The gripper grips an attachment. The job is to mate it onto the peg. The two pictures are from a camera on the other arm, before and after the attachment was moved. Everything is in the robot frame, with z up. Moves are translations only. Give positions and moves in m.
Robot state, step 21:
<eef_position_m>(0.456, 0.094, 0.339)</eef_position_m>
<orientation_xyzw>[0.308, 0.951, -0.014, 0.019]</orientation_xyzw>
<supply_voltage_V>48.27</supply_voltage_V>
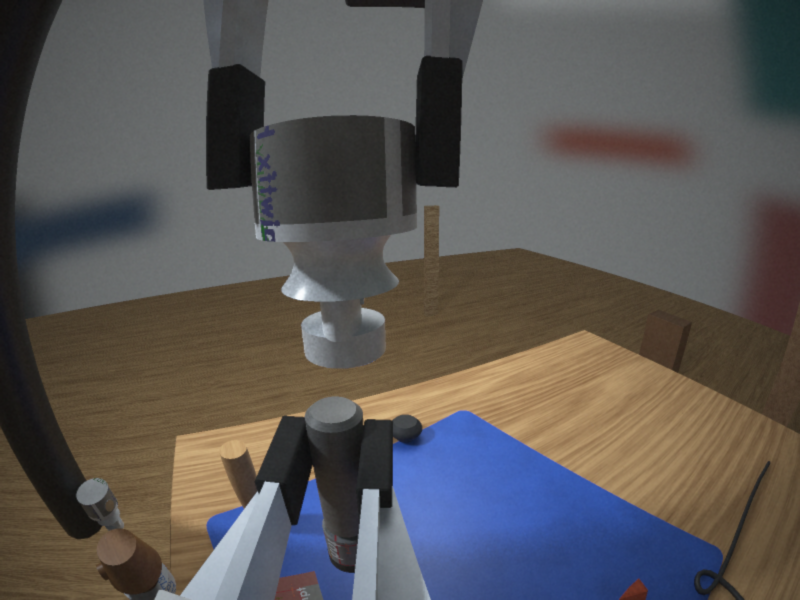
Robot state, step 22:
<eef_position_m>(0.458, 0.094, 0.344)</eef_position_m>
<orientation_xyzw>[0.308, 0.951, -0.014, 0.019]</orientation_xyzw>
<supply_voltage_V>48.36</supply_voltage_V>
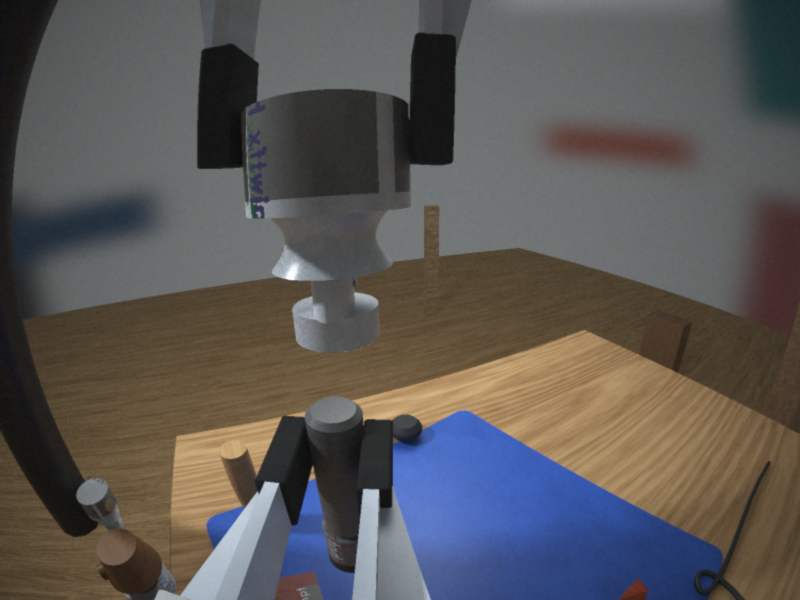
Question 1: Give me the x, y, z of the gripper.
(0.458, 0.094, 0.344)
